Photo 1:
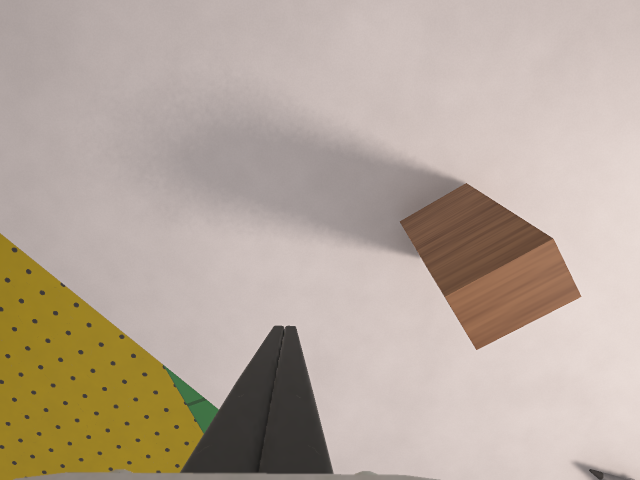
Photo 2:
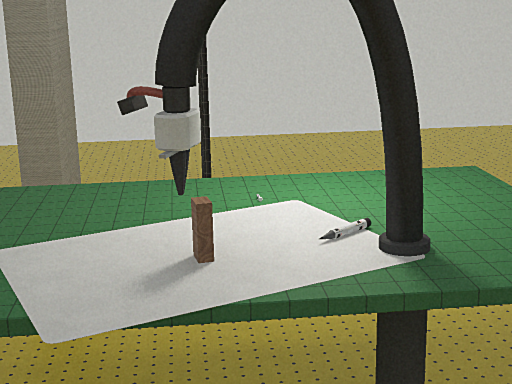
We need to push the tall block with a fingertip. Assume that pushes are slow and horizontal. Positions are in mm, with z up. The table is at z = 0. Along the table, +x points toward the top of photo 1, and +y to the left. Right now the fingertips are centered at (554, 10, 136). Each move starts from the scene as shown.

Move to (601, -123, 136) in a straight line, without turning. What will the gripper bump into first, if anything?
Nothing

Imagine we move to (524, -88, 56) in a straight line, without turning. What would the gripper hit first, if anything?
The tall block
